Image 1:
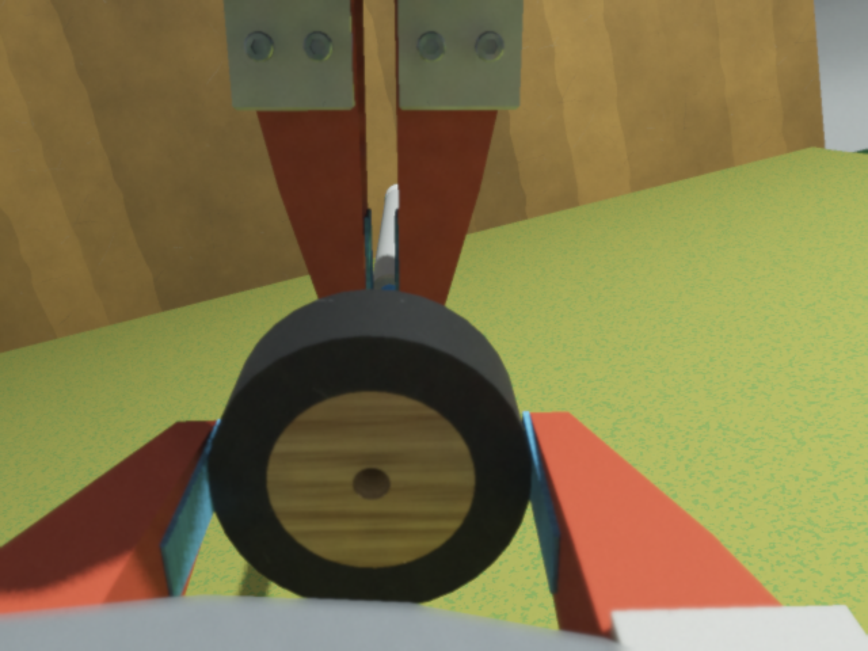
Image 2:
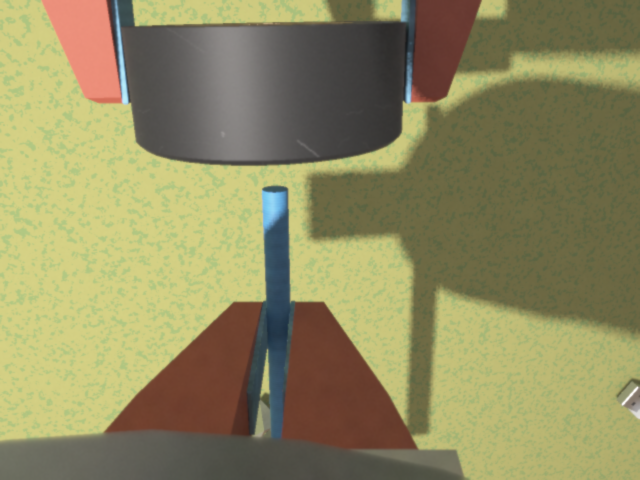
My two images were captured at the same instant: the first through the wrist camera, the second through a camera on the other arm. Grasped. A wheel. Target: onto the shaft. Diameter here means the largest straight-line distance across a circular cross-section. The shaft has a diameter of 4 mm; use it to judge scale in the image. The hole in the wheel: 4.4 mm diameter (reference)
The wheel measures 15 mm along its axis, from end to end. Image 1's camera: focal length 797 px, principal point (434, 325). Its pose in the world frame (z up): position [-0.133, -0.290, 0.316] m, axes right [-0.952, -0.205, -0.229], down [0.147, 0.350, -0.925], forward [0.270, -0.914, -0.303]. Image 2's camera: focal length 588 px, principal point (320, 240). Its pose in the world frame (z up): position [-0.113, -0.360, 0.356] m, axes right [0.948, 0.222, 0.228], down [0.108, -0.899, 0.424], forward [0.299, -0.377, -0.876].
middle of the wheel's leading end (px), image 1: (375, 419)
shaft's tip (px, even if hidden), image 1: (378, 408)
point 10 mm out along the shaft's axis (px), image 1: (375, 445)
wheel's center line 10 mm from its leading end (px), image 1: (373, 460)
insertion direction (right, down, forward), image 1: [-0.02, -0.39, 0.92]
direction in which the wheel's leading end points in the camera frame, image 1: [-0.03, -0.39, 0.92]
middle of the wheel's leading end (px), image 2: (271, 136)
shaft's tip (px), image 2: (275, 189)
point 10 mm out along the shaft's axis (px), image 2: (273, 123)
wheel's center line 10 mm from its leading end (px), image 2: (267, 62)
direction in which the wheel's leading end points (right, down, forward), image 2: [0.02, 0.93, 0.36]
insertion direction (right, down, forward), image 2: [0.00, 0.93, 0.36]
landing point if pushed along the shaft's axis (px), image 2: (272, 195)
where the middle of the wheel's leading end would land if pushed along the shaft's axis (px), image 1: (378, 388)

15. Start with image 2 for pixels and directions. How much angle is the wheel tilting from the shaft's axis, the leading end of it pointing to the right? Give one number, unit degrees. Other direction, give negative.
1

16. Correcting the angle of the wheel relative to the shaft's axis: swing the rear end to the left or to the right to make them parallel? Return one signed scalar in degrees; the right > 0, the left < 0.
1

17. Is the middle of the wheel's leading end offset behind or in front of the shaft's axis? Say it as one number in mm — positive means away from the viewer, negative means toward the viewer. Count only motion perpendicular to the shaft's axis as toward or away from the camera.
-3.2
